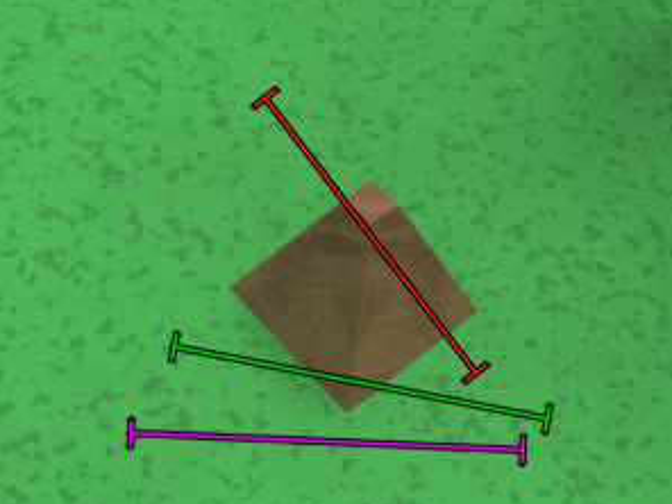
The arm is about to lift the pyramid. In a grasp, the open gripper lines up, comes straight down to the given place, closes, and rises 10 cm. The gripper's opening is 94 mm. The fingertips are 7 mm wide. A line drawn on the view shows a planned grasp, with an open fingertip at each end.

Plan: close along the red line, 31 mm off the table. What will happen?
It's held firmly, and lifts cleanly.
